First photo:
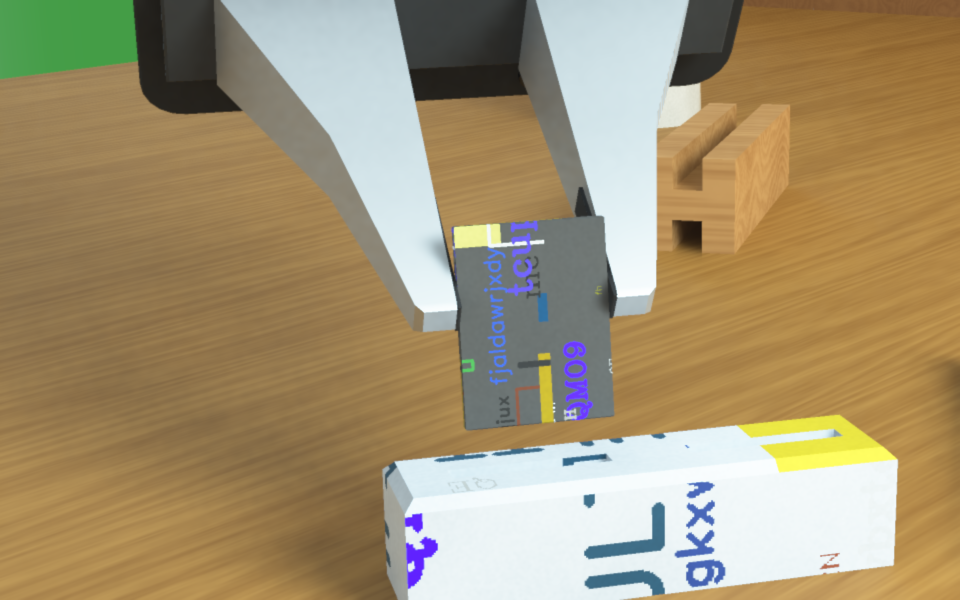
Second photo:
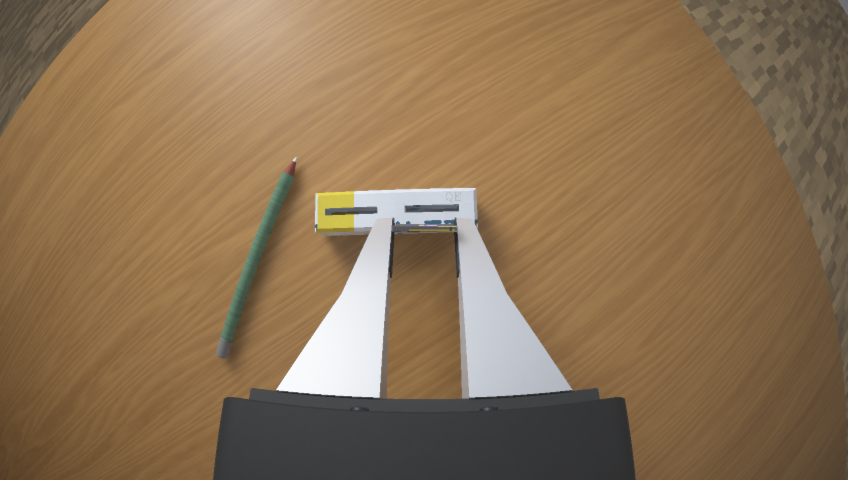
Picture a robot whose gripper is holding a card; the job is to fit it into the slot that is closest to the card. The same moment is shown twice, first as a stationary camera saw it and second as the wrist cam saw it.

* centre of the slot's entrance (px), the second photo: (431, 208)

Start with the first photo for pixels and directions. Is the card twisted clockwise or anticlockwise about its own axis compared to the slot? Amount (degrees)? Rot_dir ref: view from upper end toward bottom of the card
clockwise, 2°

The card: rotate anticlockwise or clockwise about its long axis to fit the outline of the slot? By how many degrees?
anticlockwise, 2°

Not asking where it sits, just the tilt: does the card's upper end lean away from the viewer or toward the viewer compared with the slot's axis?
away

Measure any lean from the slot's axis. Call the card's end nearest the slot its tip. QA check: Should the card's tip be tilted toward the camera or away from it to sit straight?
The tip should be tilted 8° away from the camera.
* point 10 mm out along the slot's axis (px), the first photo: (529, 403)
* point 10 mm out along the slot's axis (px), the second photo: (432, 204)
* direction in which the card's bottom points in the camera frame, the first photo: [0.06, 0.99, 0.12]
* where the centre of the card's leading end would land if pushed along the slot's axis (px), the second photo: (424, 227)
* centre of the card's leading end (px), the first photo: (539, 422)
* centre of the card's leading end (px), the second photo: (424, 226)
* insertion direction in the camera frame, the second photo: [0.00, 0.07, 1.00]

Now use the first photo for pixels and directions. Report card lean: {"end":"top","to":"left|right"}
{"end":"top","to":"left"}

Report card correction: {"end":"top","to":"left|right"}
{"end":"top","to":"right"}
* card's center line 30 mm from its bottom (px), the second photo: (424, 228)
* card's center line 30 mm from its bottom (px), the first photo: (528, 233)

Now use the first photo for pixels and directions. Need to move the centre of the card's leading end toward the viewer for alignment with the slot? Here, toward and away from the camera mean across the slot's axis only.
yes
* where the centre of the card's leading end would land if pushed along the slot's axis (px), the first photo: (539, 444)
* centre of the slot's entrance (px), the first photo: (530, 465)
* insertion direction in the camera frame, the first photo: [0.03, 0.97, 0.26]
